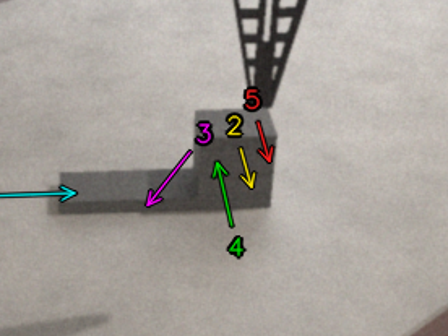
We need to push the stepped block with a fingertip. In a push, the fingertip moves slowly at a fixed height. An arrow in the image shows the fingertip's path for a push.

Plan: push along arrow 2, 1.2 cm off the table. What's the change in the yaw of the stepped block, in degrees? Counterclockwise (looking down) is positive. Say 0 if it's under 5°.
-23
